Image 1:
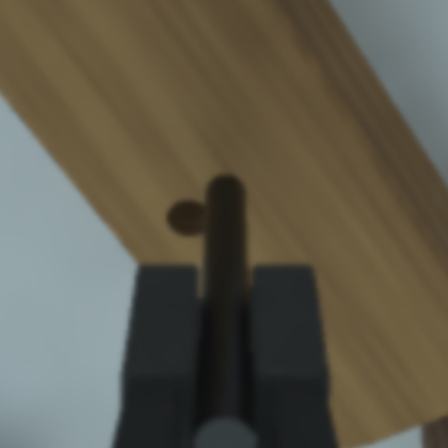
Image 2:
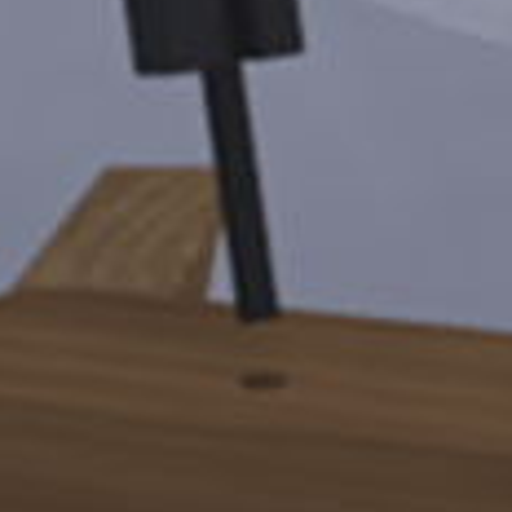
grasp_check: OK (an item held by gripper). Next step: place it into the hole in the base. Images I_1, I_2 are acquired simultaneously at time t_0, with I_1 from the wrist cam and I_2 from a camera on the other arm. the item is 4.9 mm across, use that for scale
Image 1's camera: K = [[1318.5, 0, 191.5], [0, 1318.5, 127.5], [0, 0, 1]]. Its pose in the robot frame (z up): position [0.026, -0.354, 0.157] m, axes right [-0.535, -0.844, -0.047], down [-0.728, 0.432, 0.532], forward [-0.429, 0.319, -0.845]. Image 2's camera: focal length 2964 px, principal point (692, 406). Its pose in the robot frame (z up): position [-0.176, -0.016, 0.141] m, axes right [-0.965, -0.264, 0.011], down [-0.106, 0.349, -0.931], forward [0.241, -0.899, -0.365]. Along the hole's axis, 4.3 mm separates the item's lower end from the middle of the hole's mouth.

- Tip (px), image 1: (225, 193)
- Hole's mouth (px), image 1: (189, 218)
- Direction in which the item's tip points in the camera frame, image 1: [0.02, -0.33, 0.94]
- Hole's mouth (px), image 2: (263, 381)
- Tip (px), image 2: (259, 319)
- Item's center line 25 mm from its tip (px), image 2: (225, 96)
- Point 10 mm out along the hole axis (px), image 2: (259, 295)
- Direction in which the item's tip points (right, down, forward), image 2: [0.12, 0.97, 0.19]
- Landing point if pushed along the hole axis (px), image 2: (261, 355)
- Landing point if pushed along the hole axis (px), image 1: (226, 172)

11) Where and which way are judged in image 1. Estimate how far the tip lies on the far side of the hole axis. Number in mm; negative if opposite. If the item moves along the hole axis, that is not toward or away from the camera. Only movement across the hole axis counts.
-7.2

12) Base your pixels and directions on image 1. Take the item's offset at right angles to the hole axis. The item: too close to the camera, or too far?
Too close

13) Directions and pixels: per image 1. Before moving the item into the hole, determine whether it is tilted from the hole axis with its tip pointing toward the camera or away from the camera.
Away

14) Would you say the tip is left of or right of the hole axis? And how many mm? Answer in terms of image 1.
Right, 4.2 mm

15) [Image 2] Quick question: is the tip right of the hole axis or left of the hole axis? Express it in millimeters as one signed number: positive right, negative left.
-0.1
